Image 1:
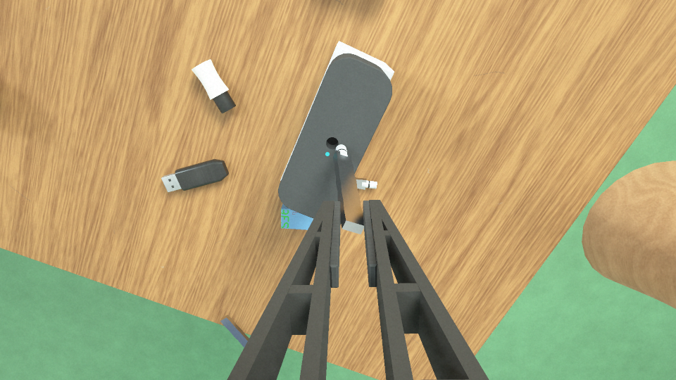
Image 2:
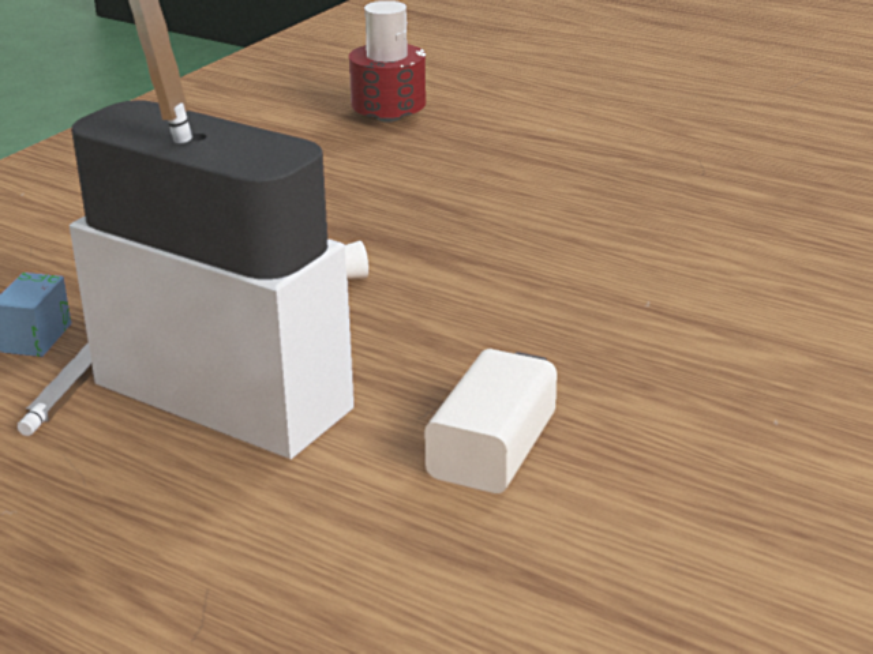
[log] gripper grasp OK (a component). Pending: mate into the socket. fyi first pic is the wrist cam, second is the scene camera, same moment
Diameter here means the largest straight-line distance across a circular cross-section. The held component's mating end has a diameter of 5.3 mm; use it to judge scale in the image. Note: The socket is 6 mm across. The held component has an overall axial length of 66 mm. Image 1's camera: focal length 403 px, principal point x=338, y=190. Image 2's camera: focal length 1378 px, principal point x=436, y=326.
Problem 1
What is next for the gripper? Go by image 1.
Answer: Tilt the component's rear end 5° left and 7° towards the camera, pivoting on its tip. Move the component 4.4 mm left and 2.3 mm towards the camera. Then slide it straight in.
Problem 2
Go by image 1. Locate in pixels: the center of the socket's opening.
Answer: x=332, y=143
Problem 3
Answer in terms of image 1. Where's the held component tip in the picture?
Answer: x=340, y=149
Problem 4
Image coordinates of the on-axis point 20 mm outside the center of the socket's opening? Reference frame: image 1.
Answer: x=330, y=155
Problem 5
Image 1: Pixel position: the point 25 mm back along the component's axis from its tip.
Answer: x=344, y=173
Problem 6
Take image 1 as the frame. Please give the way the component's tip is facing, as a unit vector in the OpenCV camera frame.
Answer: [-0.06, -0.49, 0.87]
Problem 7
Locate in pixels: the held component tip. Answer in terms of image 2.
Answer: x=182, y=138
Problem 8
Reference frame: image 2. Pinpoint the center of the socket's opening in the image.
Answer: x=196, y=137
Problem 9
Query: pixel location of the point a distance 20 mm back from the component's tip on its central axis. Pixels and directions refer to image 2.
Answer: x=165, y=75
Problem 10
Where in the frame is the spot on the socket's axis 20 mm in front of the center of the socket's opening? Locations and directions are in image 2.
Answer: x=189, y=72
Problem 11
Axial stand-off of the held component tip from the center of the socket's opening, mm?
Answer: 1.1 mm
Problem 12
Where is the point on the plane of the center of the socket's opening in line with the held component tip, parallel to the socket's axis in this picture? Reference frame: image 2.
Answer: x=183, y=142
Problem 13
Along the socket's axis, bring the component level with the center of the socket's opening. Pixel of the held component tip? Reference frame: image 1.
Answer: x=340, y=148
